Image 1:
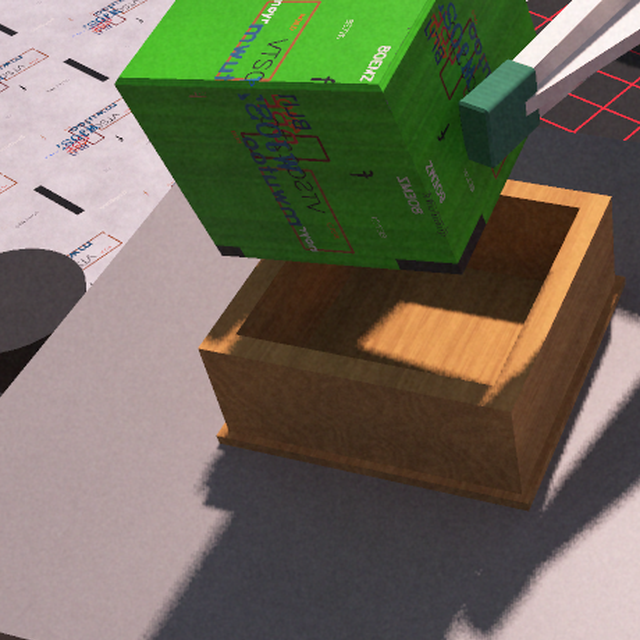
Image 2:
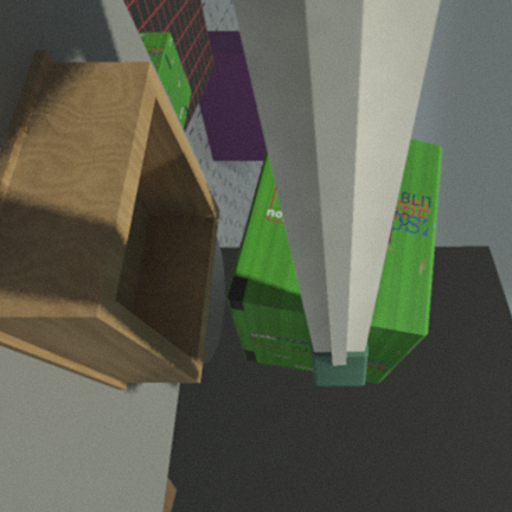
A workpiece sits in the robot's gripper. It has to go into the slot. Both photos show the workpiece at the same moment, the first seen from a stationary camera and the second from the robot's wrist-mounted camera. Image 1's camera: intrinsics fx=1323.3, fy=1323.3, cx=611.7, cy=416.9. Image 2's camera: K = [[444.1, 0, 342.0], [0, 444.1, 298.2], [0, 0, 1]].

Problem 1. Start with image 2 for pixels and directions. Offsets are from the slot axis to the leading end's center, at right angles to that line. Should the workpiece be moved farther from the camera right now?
Yes

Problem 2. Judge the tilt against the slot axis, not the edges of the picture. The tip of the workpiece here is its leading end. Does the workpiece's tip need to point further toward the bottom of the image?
Yes

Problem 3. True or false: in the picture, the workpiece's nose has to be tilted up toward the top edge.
False

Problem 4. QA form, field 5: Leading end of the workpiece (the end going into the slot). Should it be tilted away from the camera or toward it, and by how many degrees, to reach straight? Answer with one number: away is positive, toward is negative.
1.9°

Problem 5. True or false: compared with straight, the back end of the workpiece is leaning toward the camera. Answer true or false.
false

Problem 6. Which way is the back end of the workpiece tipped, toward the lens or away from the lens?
Away from the lens

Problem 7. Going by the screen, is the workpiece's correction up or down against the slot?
The correction is up on the screen.

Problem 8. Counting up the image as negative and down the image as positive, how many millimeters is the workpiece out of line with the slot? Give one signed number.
+1.1 mm
